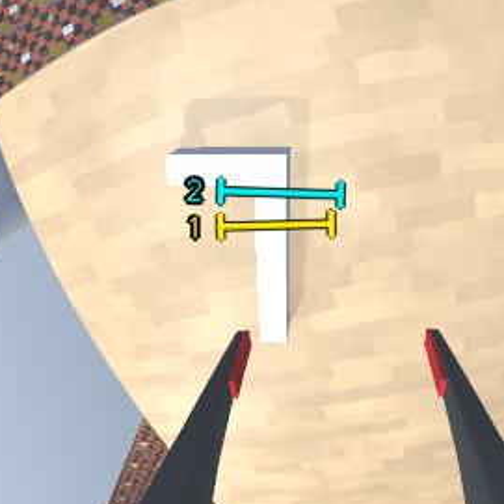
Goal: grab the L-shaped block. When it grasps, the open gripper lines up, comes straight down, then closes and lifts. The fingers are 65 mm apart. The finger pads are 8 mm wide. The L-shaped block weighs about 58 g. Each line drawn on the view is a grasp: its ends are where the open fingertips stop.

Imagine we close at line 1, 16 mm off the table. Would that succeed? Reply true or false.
true
